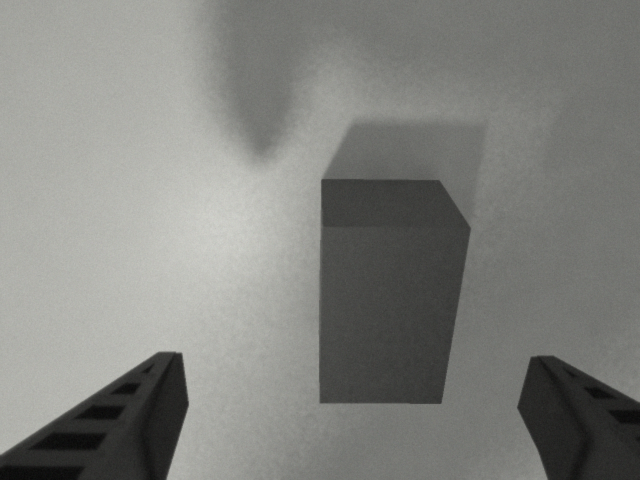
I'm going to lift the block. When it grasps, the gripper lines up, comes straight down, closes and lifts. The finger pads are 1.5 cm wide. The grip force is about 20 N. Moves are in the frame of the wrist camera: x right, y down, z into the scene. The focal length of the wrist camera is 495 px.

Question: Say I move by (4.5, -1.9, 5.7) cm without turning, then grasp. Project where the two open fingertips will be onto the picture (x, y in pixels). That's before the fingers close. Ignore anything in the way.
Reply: (367, 273) and (586, 276)

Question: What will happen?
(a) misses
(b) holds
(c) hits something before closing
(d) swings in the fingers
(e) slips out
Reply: c

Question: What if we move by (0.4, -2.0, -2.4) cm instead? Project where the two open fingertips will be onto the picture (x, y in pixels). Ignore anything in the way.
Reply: (172, 302) and (606, 307)

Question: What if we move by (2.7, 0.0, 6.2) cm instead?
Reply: (315, 327) and (528, 330)
